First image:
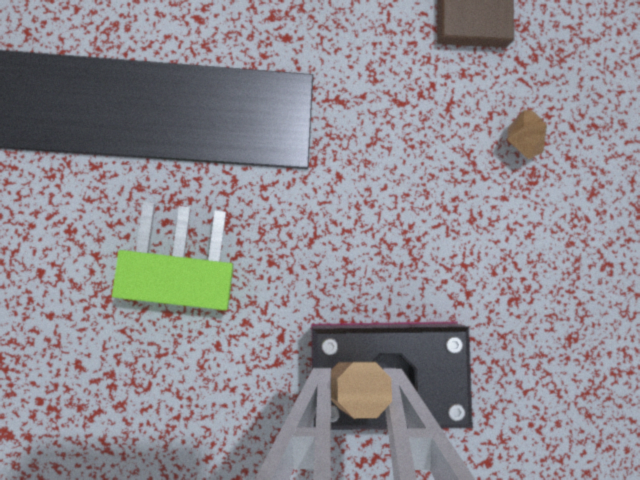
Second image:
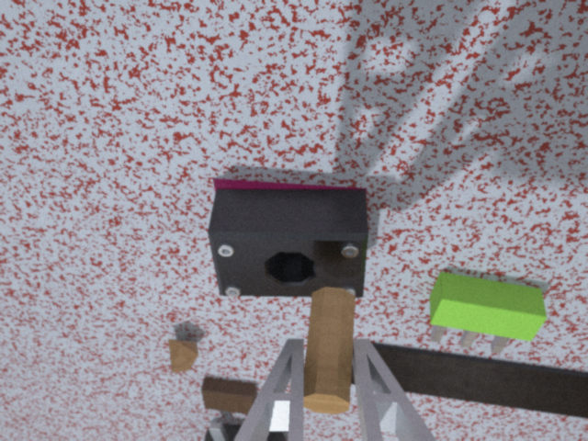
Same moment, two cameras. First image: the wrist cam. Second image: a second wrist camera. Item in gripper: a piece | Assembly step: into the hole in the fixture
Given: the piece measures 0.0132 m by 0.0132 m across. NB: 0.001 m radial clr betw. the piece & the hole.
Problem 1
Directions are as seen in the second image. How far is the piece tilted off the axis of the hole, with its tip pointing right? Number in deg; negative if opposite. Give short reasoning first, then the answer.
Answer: Tip at (333, 299)
30 mm back along its center line: (326, 392)
If it were straight, that would be at (334, 387)
The difference has a component of 7.8 px left
At about 3.65 px/mm, that's 7.8 / 3.65 = 2.1 mm
Its back end leans asin(2.1 / 30) = 4° that way, so its tip points right
=> 4
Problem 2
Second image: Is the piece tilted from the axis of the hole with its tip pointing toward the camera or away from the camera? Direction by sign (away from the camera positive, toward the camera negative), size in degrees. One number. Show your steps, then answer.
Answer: If it were straight, the piece would be seen about 52° from end-on
It's seen about 58° from end-on
Its back end leans 58 - 52 = 6° away from the camera, so its tip points toward the camera
=> -6
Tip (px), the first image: (348, 385)
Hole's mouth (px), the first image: (390, 380)
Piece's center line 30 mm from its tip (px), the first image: (362, 389)
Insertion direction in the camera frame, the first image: [0.02, 0.09, 1.00]
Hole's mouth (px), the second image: (290, 269)
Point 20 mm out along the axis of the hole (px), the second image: (287, 320)
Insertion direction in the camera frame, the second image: [0.05, -0.70, 0.71]
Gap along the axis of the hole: 11.7 mm
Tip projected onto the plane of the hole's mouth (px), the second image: (333, 270)
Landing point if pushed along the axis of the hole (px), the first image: (346, 379)
